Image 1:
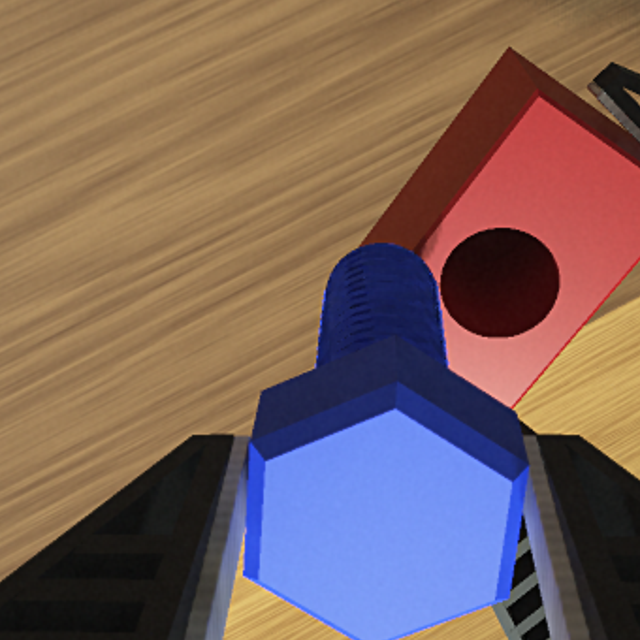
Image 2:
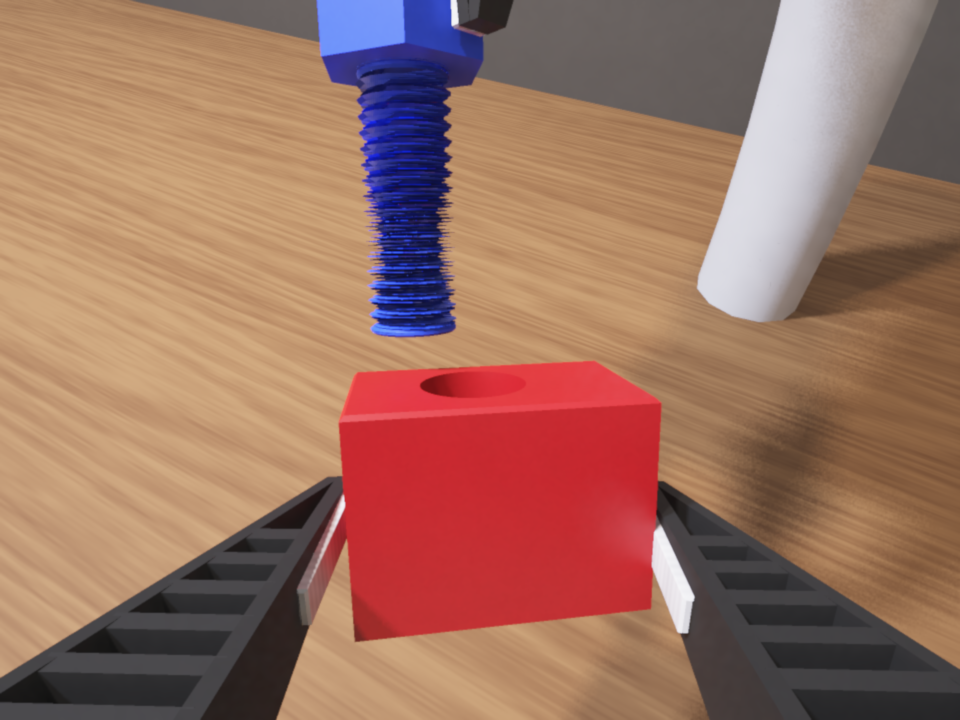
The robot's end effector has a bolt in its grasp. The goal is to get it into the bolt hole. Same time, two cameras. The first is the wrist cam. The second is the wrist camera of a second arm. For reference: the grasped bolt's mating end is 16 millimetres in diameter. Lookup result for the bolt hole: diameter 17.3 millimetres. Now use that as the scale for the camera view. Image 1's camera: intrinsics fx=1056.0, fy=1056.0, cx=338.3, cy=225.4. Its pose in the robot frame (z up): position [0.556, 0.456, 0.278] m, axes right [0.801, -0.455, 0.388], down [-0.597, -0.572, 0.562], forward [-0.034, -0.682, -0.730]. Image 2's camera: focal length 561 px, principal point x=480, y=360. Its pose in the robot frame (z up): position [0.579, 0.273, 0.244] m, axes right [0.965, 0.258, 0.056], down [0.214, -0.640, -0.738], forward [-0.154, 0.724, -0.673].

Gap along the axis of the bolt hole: 6.8 mm
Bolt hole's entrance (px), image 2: x=473, y=383
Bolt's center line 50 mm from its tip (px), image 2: x=401, y=31
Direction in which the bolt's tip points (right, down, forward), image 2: [0.02, 0.98, 0.21]
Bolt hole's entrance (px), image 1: x=499, y=284
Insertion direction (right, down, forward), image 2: [0.02, 0.98, 0.21]
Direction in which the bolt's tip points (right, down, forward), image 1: [0.04, -0.33, 0.94]
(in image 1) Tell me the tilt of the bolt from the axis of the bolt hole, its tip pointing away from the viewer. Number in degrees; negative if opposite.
0.0
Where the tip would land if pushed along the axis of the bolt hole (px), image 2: x=415, y=366
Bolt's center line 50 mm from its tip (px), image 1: x=382, y=501
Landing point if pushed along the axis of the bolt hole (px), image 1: x=381, y=275
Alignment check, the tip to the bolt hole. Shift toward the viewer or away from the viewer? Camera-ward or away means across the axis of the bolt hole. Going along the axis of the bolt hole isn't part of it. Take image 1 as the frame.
Away
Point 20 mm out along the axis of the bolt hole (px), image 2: x=470, y=258
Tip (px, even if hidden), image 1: x=381, y=293
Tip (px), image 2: x=414, y=330
